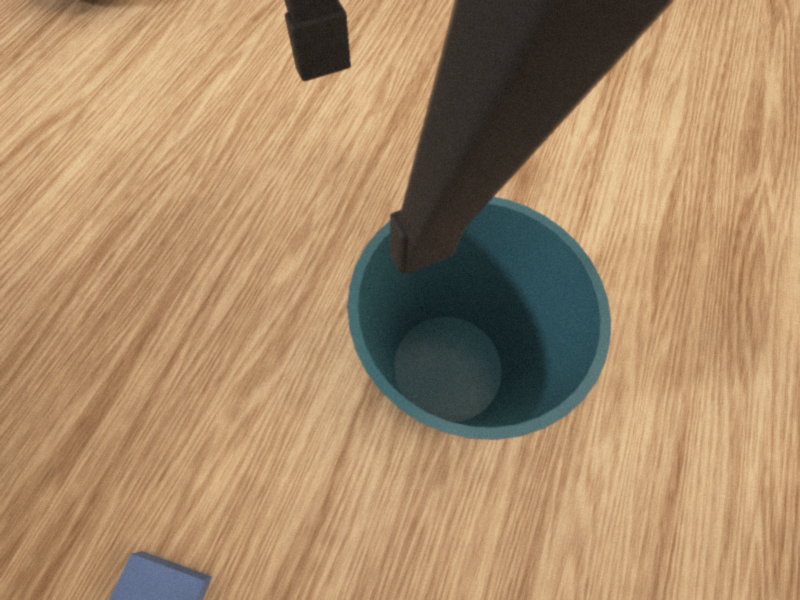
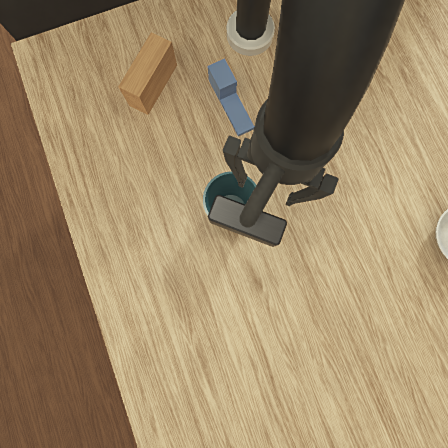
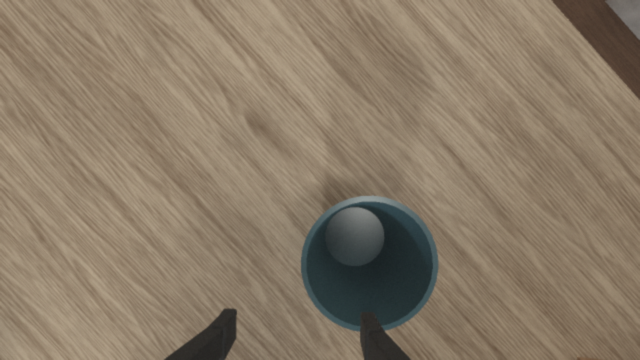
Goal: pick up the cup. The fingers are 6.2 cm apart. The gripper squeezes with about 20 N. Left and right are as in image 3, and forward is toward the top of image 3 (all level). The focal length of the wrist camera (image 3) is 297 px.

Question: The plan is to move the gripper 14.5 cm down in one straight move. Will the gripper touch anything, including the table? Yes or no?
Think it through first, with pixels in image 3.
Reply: Path of the gripper's tip: (298, 325) to (309, 251)
Height above the table: 12.5 cm to -2.0 cm
After 10.1 cm, a finger hits the cup at (345, 274).
Answer: Yes
